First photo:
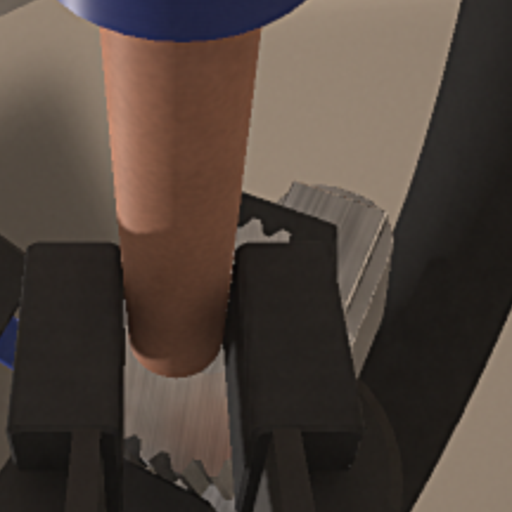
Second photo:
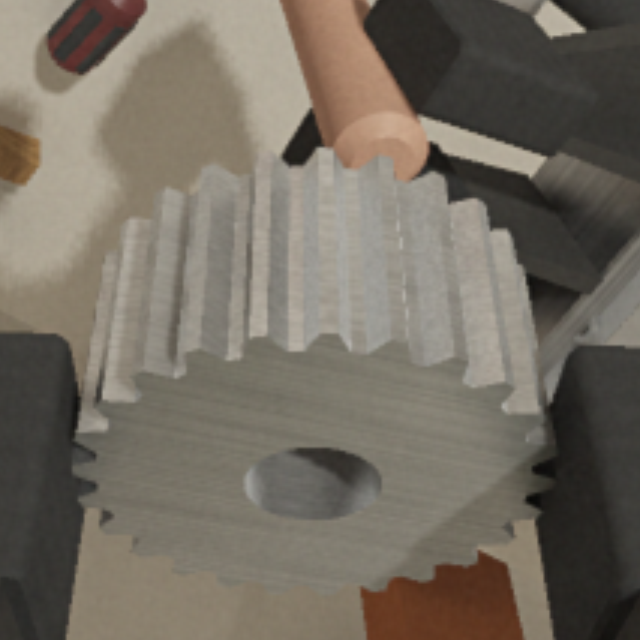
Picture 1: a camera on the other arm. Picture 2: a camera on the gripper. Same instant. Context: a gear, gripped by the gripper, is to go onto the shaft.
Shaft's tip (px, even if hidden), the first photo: [175, 340]
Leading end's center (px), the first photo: [211, 335]
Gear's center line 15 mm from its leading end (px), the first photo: [222, 364]
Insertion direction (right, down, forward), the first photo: [-0.03, -0.55, -0.83]
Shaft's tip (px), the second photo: [383, 164]
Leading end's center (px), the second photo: [311, 307]
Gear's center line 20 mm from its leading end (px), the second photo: [313, 482]
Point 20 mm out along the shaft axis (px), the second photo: [425, 279]
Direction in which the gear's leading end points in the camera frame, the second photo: [0.01, -0.73, 0.68]
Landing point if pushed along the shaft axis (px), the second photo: [278, 173]
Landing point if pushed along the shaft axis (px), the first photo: [218, 264]
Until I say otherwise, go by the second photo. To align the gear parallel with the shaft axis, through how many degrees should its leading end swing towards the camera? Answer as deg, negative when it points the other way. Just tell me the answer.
-3
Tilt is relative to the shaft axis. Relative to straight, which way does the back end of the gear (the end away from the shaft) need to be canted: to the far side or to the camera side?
Camera side
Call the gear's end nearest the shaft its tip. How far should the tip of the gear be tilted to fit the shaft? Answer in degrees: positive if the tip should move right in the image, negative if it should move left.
-10°
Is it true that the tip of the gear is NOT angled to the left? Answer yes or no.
yes
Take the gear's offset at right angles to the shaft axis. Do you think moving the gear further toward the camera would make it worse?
Yes
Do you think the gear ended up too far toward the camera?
Yes
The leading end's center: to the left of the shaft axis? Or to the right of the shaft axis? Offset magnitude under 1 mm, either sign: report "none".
Left
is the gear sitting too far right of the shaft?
no
